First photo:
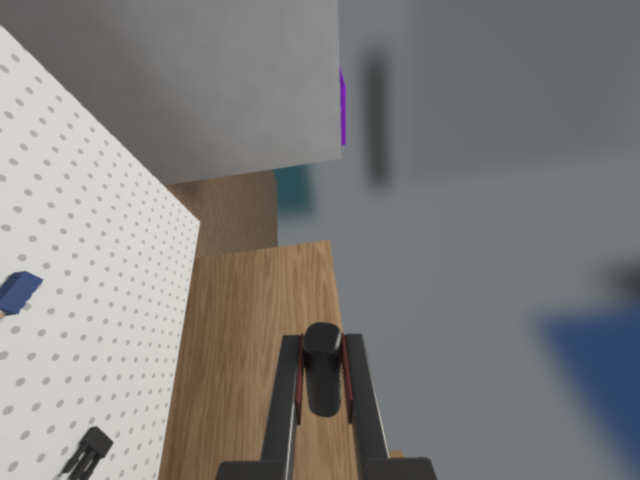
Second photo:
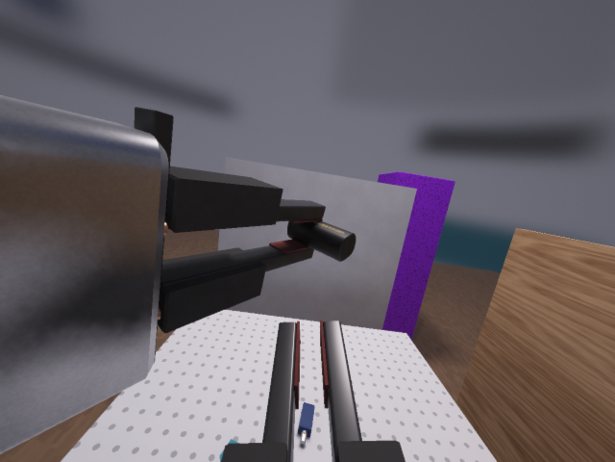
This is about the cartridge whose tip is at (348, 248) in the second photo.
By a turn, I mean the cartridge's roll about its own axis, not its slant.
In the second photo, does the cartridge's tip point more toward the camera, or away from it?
toward
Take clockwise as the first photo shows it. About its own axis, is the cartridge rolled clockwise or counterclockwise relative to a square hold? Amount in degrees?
clockwise, 15°
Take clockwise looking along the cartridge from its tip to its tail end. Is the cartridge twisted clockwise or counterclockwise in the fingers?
counterclockwise
